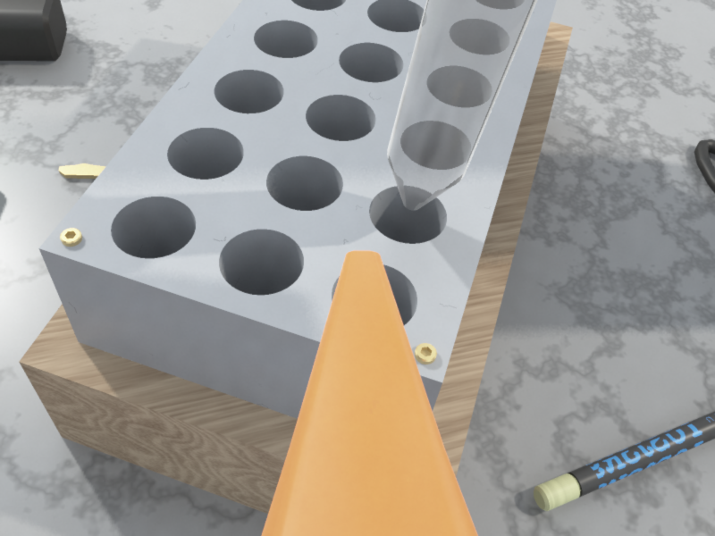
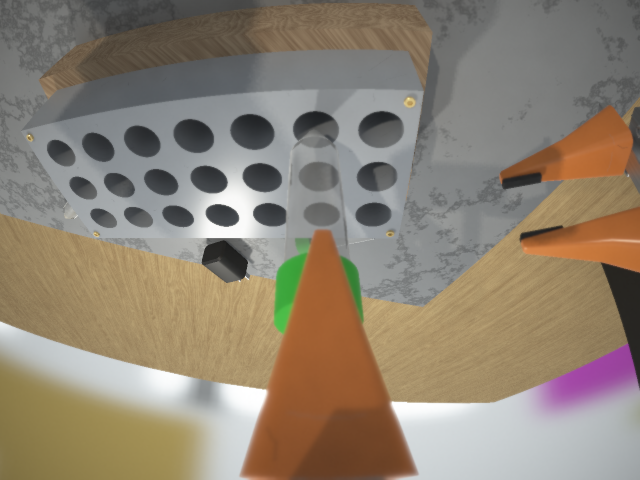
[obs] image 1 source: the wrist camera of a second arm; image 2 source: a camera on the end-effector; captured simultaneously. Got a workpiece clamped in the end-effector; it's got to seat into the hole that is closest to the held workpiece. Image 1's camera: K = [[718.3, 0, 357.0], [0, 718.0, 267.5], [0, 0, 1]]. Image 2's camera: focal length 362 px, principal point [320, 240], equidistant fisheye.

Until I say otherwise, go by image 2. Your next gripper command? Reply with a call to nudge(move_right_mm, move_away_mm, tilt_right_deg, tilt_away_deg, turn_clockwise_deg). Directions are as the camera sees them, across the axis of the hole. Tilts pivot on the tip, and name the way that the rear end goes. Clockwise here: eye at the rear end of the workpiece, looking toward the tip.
nudge(0.8, 0.3, -3, 6, 0)

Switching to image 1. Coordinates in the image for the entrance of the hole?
[408, 213]

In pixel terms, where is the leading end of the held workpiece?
[412, 202]

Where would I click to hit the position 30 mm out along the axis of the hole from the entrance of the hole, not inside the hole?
[425, 126]

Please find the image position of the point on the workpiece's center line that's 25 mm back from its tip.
[434, 137]

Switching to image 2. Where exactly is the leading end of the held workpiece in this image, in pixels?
[313, 134]

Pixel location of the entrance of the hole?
[315, 130]

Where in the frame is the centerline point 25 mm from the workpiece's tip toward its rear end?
[314, 167]

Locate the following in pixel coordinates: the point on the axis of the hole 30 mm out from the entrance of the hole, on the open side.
[312, 175]

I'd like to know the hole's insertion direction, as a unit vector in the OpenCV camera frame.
[0.04, -0.80, 0.60]

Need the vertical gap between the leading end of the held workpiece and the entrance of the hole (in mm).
3.6

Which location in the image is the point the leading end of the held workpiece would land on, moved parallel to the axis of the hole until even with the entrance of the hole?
[314, 129]

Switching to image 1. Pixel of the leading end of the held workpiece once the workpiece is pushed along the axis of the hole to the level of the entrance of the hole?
[410, 212]
